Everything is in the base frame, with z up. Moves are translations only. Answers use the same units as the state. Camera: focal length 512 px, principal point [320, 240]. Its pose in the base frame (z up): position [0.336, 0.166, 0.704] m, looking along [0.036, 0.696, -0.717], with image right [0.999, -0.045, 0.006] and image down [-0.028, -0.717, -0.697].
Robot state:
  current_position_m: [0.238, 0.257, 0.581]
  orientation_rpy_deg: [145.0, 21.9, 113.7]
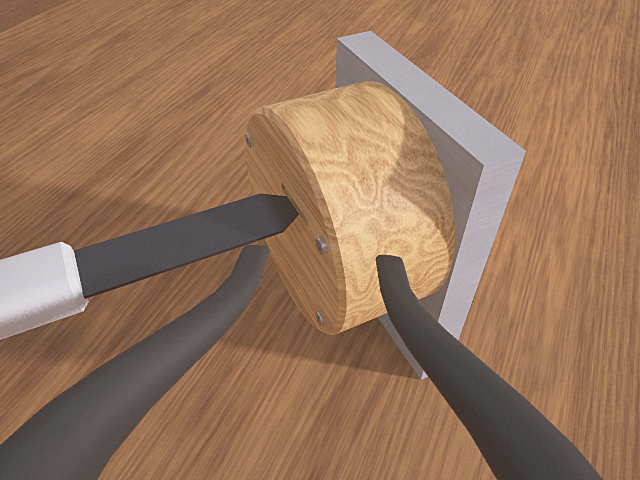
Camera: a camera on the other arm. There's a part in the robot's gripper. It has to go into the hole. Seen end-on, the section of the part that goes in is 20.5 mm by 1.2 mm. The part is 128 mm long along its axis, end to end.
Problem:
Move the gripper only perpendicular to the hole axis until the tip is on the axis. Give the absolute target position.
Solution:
[0.238, 0.257, 0.581]

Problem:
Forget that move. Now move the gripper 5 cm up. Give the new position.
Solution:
[0.238, 0.257, 0.631]
